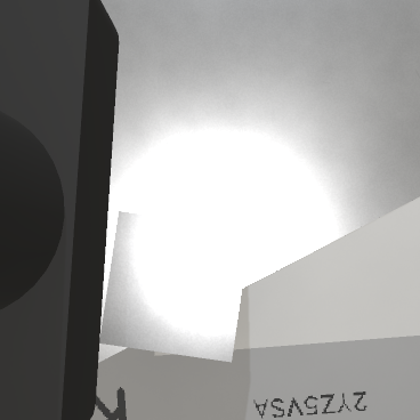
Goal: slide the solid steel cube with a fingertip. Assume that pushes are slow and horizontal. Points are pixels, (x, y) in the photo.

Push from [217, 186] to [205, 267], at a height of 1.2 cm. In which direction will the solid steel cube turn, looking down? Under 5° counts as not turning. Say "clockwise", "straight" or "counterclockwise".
clockwise
